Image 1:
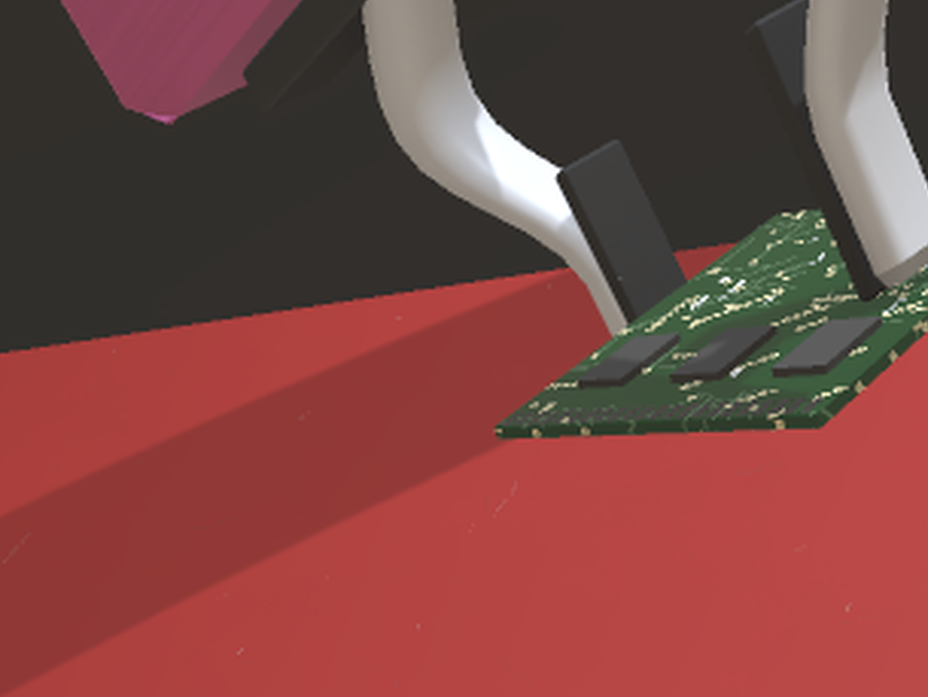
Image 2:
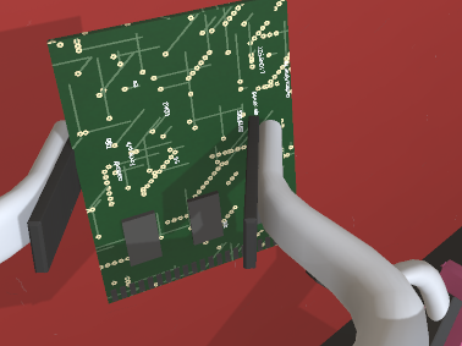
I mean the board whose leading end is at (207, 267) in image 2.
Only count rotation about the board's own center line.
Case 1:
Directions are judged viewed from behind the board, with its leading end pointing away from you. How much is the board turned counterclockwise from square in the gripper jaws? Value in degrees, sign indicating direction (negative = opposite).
19
